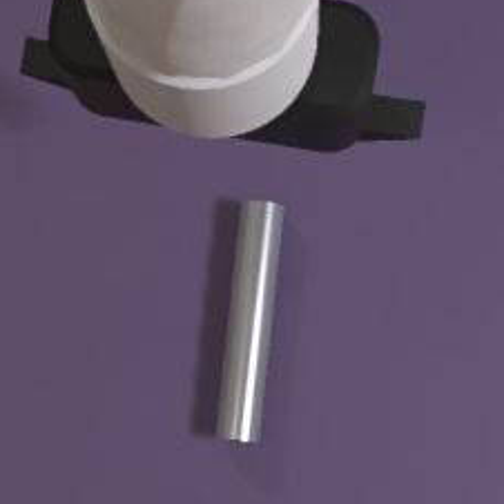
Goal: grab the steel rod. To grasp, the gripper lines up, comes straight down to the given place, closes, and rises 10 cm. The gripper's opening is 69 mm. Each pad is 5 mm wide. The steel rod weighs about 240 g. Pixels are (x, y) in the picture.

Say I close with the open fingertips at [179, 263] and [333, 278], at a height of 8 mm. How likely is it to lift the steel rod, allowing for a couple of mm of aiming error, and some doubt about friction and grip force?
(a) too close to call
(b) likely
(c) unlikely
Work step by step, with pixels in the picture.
Way in: clear.
The fingers overlap it by 11 mm from their tips.
Width at the pads: 18 mm
Once gripped, the pads press on it head-on.
Weight: about 240 g
Center of mass: [249, 322], 23 mm horizontally from the middle of where it's gripped
The pads can hold that.
Answer: b
